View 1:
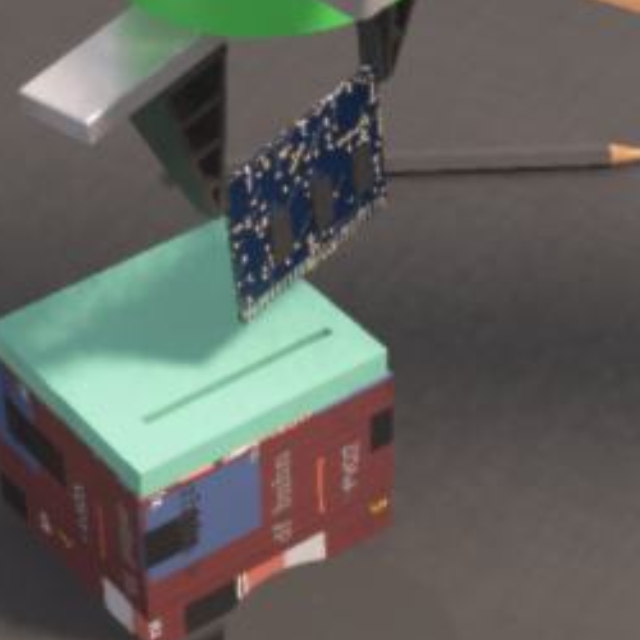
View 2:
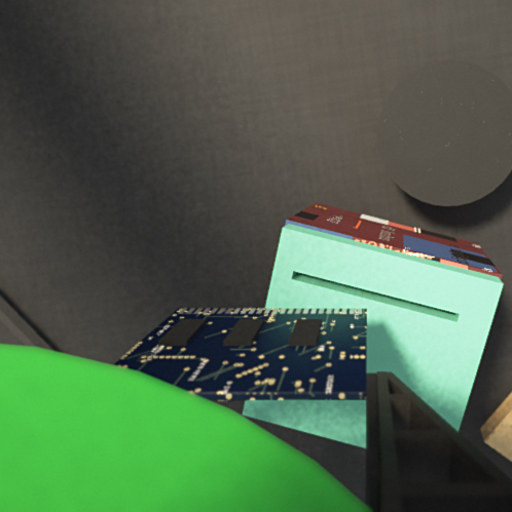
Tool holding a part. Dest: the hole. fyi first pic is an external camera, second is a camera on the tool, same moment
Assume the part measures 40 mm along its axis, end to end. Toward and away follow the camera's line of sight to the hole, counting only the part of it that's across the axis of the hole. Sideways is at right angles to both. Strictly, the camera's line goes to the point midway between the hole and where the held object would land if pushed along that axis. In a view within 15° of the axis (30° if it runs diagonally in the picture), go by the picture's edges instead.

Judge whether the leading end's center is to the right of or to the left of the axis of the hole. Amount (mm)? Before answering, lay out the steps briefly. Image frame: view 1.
Leading end at (314, 262), hole at (238, 375)
Gap along the axis ≈ 15.8 mm
Pushed straight in, it lands at (315, 317)
Its miss has a component of 78.6 px to the right
Scale that way ≈ 4.46 px/mm
Offset = 78.6 / 4.46 = 17.6 mm
=> right, 17.6 mm

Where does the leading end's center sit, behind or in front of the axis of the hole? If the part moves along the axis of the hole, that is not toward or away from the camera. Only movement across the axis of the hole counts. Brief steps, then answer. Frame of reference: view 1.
View 1: leading end at (314, 262), hole at (238, 375)
View 2: leading end at (273, 310), hole at (374, 296)
Let g be the gap along the axis, d the offset away from view 1's camera, and s the offset to the right in view 1
s ≈ 17.6 mm
In view 1 it looks 24.3 mm out along the axis: 0.75 g + 0.66 d - 0.01 s = 24.3
In view 2 it looks -25.8 mm across the axis (right is positive): -0.62 d - 0.79 s = -25.8
Solving: g = 15.8 mm, d = 19.2 mm
=> behind

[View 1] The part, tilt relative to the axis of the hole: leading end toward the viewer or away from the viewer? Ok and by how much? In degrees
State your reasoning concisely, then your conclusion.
Leading end at (314, 262)
30 mm back along its center line: (304, 159)
If it were straight, that would be at (313, 154)
The difference has a component of 3.9 px toward the viewer
At about 2.77 px/mm, that's 3.9 / 2.77 = 1.4 mm
Its back end leans asin(1.4 / 30) = 3° that way, so its leading end points away from the viewer
=> away, 3°

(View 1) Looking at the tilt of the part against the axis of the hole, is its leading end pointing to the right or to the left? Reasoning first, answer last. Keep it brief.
Leading end at (314, 262)
30 mm back along its center line: (304, 159)
If it were straight, that would be at (313, 154)
The difference has a component of 9.3 px to the left
At about 4.64 px/mm, that's 9.3 / 4.64 = 2.0 mm
Its back end leans asin(2.0 / 30) = 4° that way, so its leading end points to the right
=> right

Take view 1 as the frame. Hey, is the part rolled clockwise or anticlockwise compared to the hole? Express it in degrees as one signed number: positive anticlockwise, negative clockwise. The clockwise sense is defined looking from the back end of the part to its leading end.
+14

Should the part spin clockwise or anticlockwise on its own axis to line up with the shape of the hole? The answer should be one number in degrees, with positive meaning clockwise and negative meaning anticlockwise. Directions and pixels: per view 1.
+14
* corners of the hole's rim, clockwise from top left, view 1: (139, 418), (326, 326), (333, 332), (146, 425)
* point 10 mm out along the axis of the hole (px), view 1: (236, 340)
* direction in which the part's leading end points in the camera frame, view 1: [0.10, 0.72, 0.69]
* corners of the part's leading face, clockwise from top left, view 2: (180, 307), (364, 308), (364, 313), (181, 313)
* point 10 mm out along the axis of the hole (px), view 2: (372, 308)
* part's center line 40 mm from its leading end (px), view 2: (224, 395)
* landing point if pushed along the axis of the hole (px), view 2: (288, 292)
